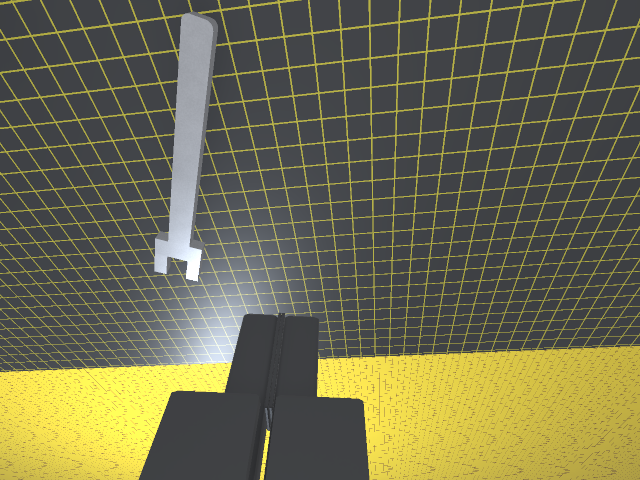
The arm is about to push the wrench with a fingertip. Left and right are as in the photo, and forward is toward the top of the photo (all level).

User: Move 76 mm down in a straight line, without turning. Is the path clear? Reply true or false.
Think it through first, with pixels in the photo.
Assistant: Path of the gripper's tip: (282, 326) to (299, 201)
Height above the table: 117 mm to 41 mm
Nothing is in the way.
Answer: true
